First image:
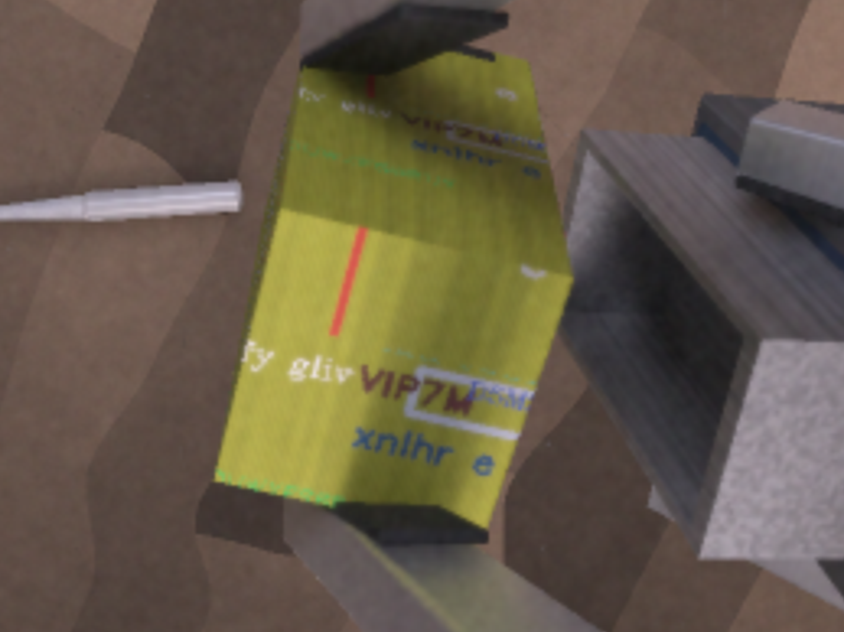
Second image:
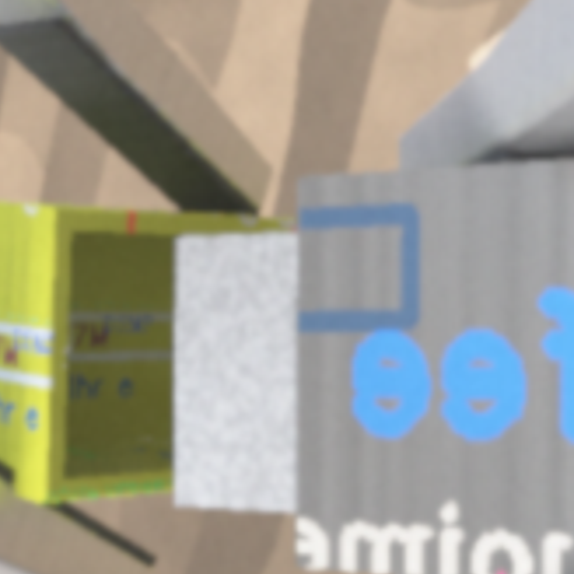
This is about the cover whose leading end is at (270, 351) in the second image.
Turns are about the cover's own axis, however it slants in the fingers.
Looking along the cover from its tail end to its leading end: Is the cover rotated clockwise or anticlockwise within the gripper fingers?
clockwise
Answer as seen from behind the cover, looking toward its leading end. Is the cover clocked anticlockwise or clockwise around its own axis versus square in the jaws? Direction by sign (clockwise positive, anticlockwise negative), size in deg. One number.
+27
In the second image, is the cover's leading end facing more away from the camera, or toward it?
toward
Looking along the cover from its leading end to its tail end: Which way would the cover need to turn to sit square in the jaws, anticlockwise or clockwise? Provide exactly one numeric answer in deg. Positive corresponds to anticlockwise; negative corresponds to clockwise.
-27
